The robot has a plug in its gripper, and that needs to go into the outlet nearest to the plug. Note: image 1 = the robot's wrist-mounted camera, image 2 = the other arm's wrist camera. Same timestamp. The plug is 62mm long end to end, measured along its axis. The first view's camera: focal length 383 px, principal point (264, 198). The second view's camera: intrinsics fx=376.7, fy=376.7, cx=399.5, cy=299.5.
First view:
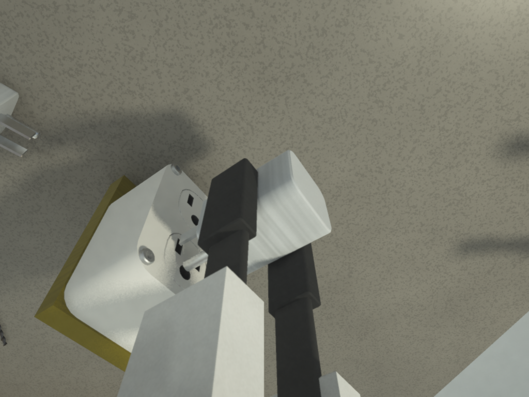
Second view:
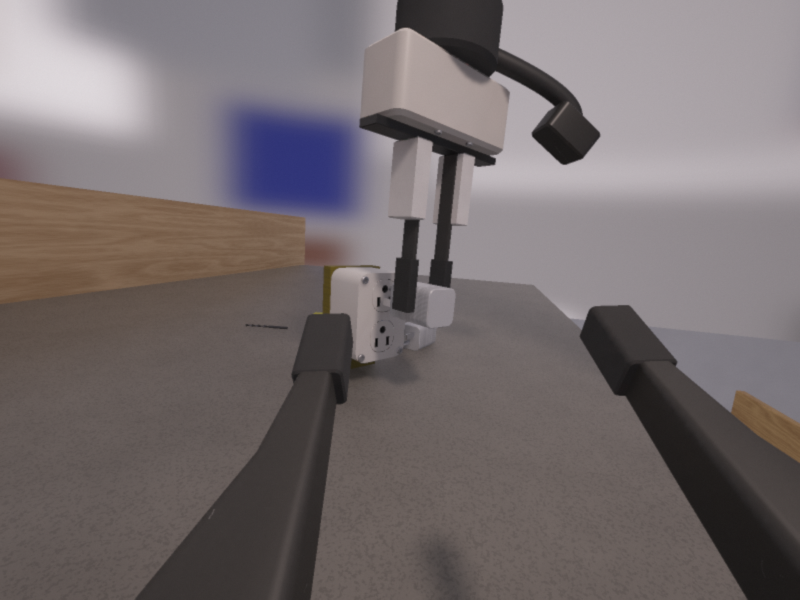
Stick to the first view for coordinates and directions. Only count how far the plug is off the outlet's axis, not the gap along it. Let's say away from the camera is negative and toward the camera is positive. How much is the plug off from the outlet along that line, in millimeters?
+2 mm

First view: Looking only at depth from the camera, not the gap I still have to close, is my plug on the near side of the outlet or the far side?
It's on the near side.

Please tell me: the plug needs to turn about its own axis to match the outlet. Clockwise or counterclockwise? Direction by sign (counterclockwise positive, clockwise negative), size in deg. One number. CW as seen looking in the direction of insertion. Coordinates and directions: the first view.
2

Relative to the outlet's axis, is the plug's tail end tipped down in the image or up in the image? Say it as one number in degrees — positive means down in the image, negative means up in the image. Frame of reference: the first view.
1

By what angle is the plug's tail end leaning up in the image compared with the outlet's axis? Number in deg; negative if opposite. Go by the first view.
-1

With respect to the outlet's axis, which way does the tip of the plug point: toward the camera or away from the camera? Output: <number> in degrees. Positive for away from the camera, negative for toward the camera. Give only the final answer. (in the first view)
0

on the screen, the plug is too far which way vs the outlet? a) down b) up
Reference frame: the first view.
b

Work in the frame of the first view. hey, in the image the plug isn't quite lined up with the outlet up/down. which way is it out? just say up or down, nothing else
up
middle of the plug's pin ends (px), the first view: (188, 257)
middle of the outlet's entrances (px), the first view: (187, 263)
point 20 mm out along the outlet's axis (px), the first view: (222, 243)
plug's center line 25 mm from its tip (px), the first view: (234, 231)
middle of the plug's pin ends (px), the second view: (389, 295)
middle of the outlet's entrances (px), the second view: (384, 295)
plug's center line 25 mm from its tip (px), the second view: (408, 300)
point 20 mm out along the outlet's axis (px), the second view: (399, 299)
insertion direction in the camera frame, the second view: [-0.66, -0.17, 0.73]
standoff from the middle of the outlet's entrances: 3 mm
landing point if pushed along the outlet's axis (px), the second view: (387, 294)
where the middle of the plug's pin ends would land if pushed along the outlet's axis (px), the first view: (182, 260)

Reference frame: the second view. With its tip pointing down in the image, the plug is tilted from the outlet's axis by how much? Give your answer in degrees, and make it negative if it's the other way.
0
